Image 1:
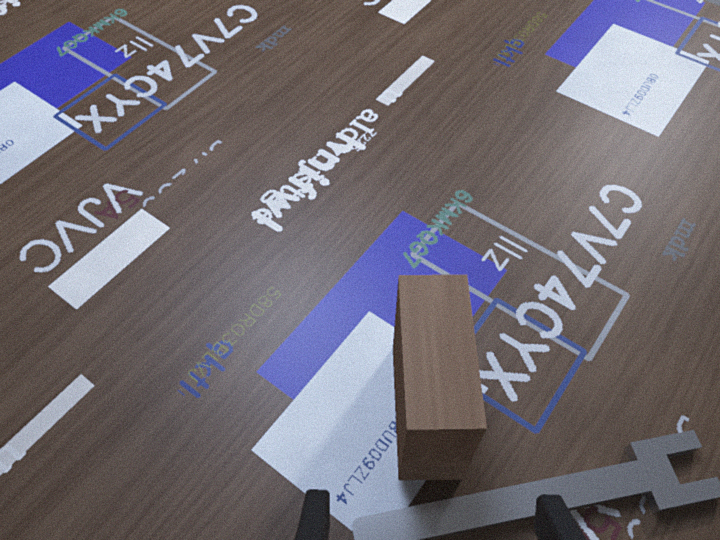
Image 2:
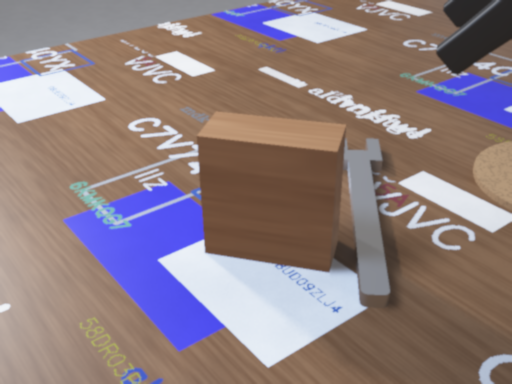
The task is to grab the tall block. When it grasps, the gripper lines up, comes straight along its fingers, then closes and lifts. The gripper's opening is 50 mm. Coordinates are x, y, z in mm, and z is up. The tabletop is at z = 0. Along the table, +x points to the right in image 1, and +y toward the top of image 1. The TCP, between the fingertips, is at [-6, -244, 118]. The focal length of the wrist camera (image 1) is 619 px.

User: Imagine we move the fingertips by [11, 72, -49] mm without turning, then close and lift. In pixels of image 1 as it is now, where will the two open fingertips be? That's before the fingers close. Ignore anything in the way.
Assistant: [369, 337] and [503, 339]

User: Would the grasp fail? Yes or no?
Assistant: Yes

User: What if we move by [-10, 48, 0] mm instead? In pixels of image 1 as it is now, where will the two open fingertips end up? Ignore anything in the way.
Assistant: [300, 332] and [474, 335]

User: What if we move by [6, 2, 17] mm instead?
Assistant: [354, 482] and [578, 487]

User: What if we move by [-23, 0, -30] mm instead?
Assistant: [255, 532] and [431, 536]

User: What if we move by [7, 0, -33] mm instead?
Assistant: [360, 534] and [533, 538]
